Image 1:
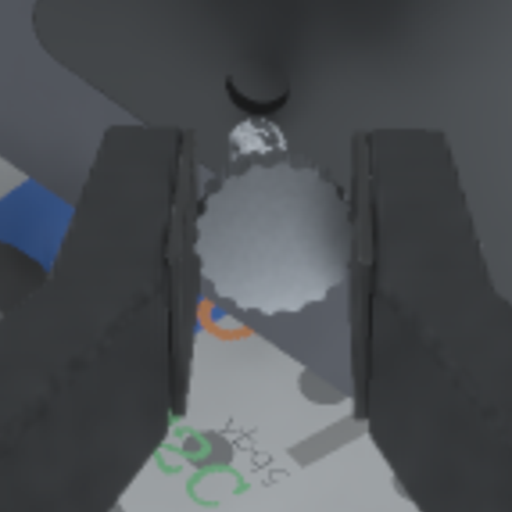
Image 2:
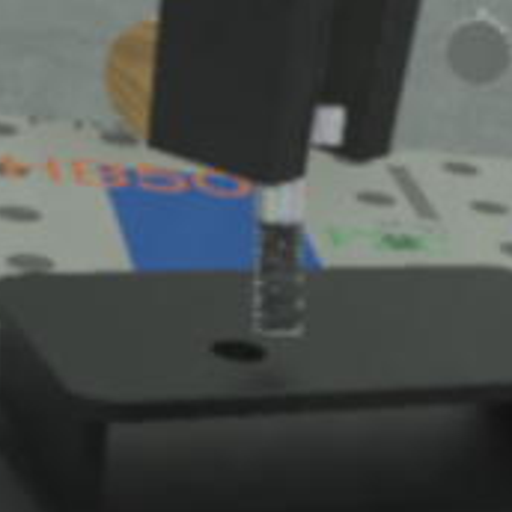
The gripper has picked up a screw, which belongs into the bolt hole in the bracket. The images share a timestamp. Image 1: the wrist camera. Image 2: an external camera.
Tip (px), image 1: (256, 145)
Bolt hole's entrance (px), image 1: (258, 87)
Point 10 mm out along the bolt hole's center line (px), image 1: (246, 134)
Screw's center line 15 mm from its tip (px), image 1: (266, 194)
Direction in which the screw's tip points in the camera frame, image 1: [-0.07, -0.32, 0.94]
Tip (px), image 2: (278, 332)
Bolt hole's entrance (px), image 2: (238, 350)
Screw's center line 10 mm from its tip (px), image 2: (279, 247)
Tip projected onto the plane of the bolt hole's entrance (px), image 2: (274, 362)
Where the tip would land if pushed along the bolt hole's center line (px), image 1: (260, 126)
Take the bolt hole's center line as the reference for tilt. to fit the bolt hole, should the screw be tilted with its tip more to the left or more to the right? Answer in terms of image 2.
left
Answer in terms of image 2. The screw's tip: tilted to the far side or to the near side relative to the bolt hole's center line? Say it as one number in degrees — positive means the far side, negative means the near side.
-15
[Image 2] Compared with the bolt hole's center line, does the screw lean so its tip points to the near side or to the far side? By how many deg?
15 degrees to the near side
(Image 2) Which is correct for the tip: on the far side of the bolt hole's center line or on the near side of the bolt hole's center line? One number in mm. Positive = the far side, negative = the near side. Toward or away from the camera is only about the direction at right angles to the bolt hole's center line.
-2.0
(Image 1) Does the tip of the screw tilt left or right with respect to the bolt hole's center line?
Left
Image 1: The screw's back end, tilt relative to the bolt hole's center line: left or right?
Right
